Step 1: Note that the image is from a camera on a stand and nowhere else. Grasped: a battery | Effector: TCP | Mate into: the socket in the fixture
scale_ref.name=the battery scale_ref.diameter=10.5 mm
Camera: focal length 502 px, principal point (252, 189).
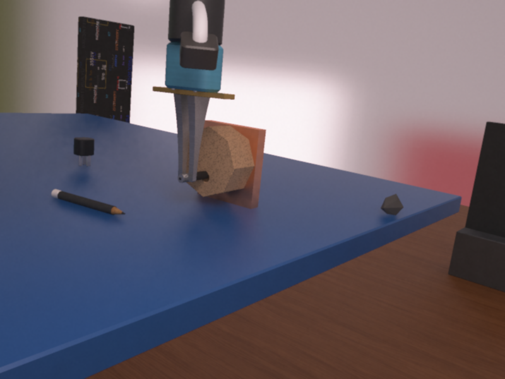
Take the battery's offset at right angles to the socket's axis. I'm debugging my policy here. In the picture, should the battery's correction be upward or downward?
Downward
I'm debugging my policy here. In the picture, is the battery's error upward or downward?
Upward
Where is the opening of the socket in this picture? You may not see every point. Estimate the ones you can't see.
(205, 177)
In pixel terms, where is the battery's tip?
(205, 174)
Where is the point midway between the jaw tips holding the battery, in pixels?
(186, 180)
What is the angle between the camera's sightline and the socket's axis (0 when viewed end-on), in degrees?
41
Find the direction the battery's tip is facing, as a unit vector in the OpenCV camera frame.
[0.58, -0.12, 0.81]
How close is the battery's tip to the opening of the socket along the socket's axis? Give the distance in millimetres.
0.1 mm
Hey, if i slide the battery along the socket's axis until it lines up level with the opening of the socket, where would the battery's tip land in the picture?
(205, 174)
